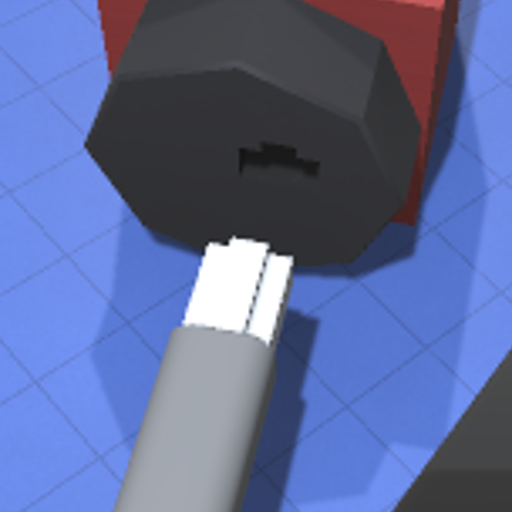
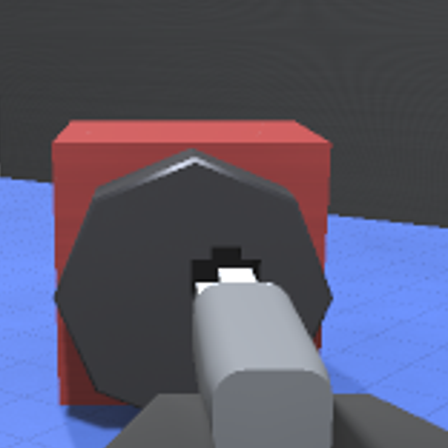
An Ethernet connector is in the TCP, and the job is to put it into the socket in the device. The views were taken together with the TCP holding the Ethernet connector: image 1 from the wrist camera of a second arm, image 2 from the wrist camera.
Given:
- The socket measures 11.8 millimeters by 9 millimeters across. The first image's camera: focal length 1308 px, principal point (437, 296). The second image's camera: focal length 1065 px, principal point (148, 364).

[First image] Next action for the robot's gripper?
It's lined up and straight, so slide it straight in.
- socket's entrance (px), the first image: (278, 169)
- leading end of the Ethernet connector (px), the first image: (251, 263)
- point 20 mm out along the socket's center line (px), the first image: (246, 280)
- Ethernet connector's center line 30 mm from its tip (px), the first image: (195, 454)
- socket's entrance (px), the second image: (225, 278)
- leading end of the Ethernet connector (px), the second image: (233, 302)
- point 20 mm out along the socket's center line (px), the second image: (234, 307)
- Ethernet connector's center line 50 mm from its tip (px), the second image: (267, 411)
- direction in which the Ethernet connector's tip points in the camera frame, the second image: [0.00, -0.30, 0.95]
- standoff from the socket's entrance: 17.0 mm
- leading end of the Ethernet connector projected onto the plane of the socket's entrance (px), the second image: (225, 278)
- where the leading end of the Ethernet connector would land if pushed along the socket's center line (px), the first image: (279, 169)
